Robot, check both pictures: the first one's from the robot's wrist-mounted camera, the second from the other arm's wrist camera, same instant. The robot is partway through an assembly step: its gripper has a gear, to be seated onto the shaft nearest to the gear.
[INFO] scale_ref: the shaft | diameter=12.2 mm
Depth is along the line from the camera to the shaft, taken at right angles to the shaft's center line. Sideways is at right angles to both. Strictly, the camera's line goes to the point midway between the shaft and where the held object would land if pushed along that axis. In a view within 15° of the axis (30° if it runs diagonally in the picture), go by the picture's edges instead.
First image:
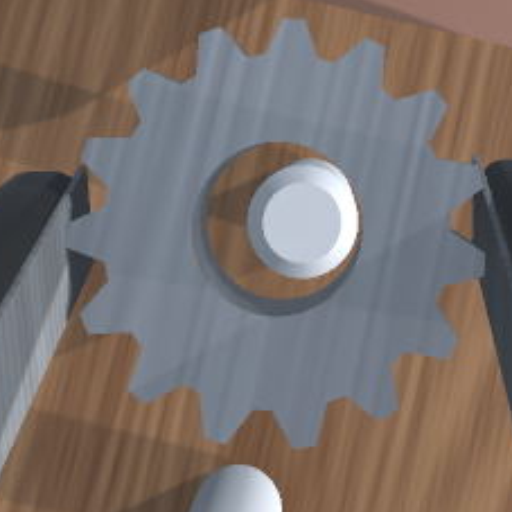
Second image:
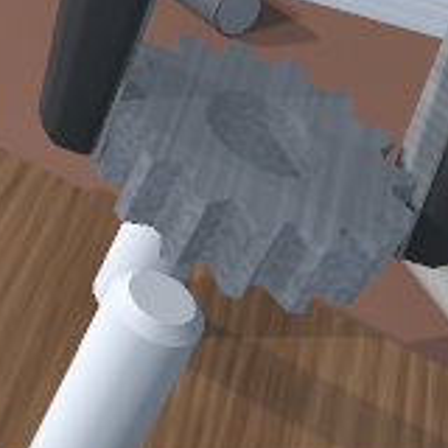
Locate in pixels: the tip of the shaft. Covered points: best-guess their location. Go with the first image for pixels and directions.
[302, 222]
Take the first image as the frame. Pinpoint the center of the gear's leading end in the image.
[284, 219]
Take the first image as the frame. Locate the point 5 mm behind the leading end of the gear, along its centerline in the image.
[280, 223]
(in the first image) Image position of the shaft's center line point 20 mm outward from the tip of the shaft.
[295, 239]
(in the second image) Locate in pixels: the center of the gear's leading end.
[232, 193]
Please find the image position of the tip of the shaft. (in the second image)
[162, 297]
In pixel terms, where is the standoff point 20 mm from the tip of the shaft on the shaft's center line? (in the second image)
[223, 180]
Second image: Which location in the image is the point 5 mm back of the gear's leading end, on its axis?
[250, 162]
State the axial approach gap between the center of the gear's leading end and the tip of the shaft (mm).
20.0 mm
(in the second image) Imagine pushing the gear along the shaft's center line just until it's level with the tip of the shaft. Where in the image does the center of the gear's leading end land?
[170, 310]
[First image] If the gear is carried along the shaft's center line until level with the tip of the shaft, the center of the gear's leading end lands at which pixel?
[292, 205]
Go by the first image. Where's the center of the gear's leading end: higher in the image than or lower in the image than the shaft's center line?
Higher
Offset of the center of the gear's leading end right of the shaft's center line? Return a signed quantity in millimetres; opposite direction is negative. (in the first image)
-1.1
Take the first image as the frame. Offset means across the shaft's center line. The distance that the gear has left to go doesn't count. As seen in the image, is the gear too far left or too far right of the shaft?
Too far left
